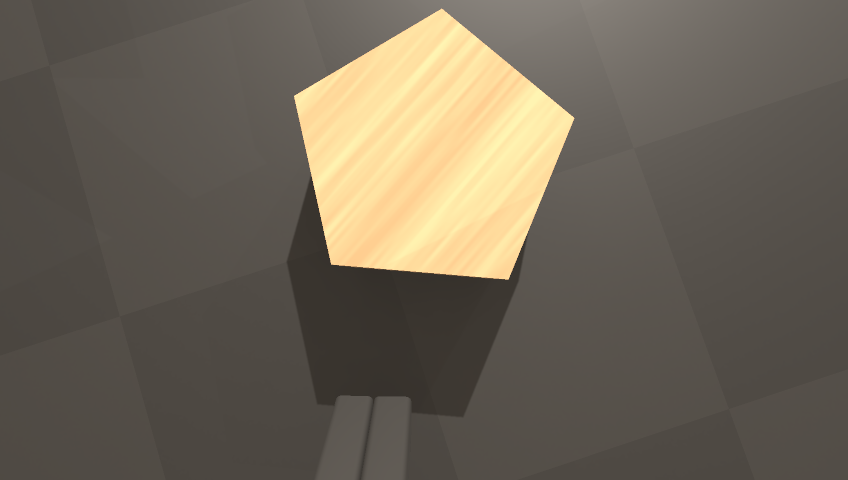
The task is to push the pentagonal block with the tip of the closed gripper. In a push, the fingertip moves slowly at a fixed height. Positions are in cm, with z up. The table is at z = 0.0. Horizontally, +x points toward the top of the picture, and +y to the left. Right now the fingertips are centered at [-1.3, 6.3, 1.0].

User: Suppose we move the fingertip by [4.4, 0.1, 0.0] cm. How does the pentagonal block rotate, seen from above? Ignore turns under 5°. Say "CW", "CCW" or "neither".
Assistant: CW

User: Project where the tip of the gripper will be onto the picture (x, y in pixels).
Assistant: [368, 181]

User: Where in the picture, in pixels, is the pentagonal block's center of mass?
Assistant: [429, 166]
